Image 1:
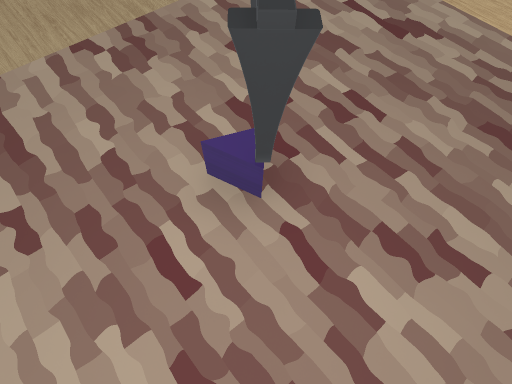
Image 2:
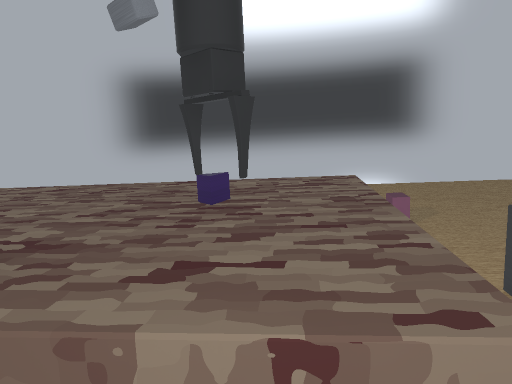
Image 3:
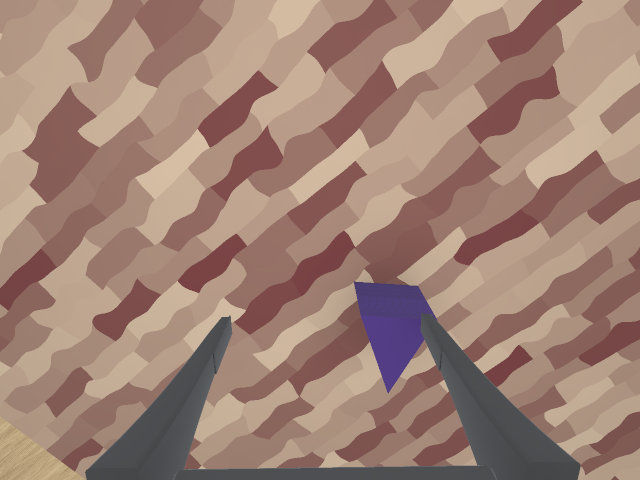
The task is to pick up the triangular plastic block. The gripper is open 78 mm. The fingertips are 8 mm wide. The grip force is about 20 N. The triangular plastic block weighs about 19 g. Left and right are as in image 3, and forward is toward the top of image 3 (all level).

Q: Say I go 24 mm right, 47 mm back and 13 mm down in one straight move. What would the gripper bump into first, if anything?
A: The triangular plastic block
